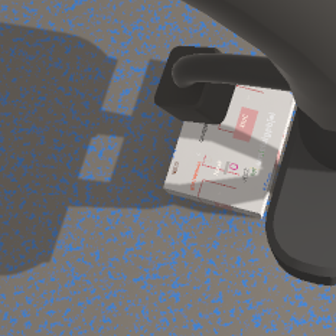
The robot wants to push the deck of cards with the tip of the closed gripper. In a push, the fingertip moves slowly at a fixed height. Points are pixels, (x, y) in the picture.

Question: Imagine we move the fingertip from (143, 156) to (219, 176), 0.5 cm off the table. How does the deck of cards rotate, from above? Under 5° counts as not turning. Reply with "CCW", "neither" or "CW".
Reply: CCW
